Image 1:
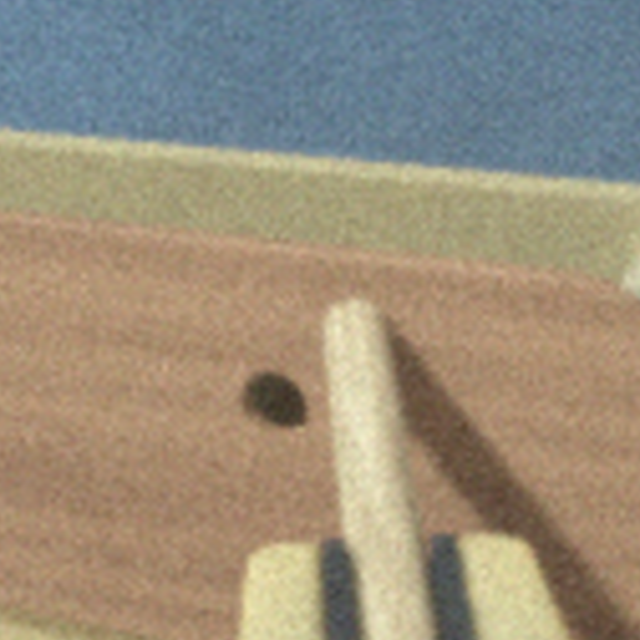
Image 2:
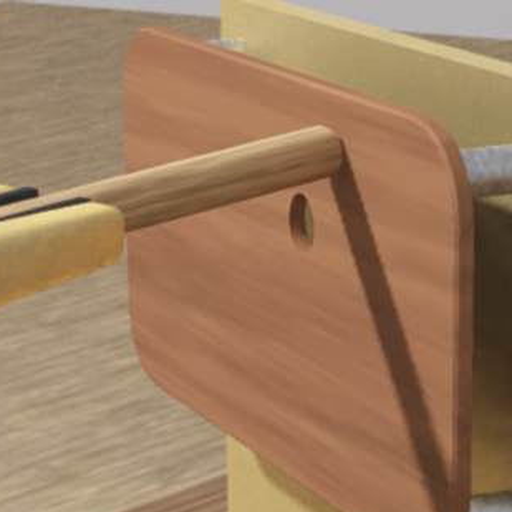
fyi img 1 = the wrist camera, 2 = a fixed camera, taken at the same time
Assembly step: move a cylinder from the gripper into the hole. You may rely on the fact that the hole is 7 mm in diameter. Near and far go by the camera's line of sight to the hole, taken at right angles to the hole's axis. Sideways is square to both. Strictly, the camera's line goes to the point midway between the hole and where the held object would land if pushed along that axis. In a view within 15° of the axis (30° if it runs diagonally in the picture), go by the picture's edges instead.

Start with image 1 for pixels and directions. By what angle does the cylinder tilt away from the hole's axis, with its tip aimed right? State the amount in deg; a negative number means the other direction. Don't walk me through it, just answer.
-20

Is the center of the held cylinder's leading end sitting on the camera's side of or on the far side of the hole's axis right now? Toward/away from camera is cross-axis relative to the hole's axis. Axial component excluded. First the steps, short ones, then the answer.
Image 1: tip at (354, 327), hole at (274, 405)
Image 2: tip at (324, 151), hole at (301, 223)
Let g be the gap along the axis, d the offset away from image 1's camera, and s the offset to the right in image 1
s ≈ 0.5 mm
In image 1 it looks -10.0 mm out along the axis: 0.59 g + 0.8 d = -10.0
In image 2 it looks -3.1 mm out along the axis: 0.92 g + 0.31 d - 0.23 s = -3.1
Solving: g = 1.3 mm, d = -13.4 mm
So: Camera's side

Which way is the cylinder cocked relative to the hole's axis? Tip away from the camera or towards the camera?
Away
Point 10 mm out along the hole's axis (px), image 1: (229, 452)
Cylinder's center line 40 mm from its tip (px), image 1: (389, 576)
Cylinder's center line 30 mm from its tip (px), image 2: (126, 203)
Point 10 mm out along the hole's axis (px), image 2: (217, 232)
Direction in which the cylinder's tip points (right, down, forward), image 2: [0.78, -0.23, 0.59]
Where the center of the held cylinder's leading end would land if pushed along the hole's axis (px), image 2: (334, 150)
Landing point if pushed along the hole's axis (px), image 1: (359, 322)

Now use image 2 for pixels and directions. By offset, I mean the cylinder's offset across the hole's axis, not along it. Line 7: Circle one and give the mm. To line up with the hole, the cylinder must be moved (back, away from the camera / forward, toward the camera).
Back, away from the camera, 10.9 mm

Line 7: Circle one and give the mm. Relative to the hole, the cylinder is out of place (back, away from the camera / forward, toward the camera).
Forward, toward the camera, 10.9 mm
